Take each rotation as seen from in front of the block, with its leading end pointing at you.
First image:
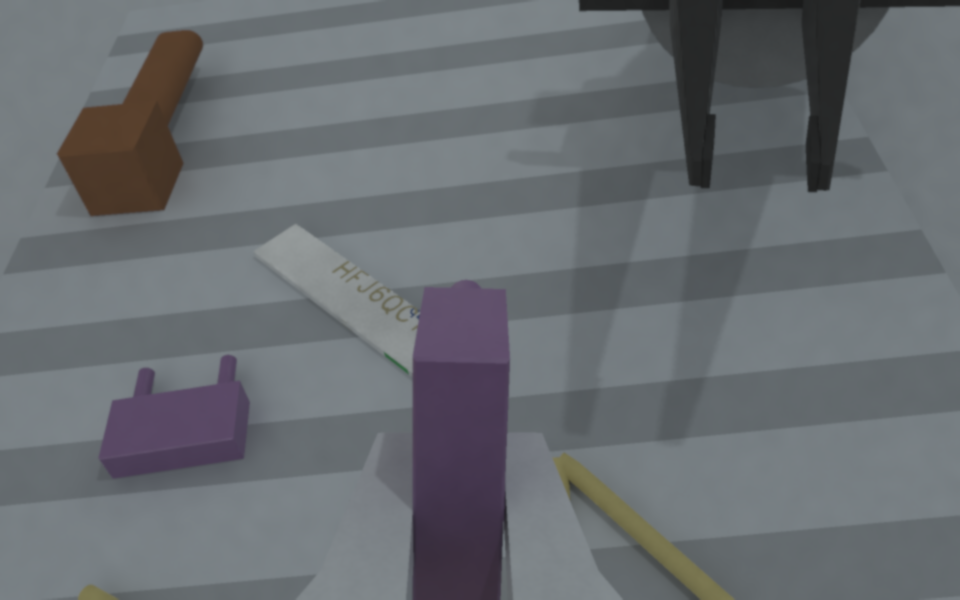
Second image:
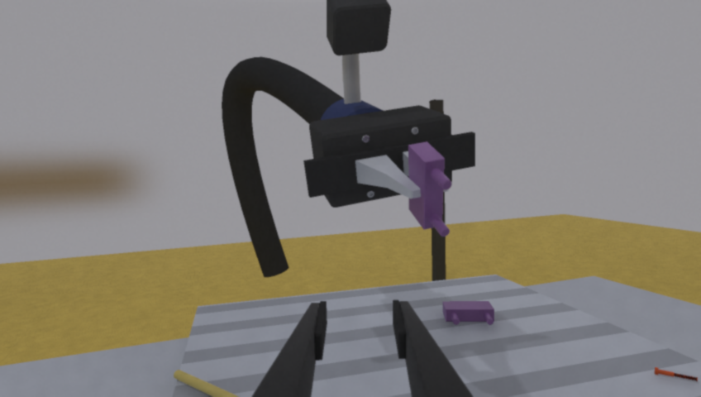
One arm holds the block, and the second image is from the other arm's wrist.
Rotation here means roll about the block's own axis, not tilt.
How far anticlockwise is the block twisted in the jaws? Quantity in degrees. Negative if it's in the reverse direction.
1
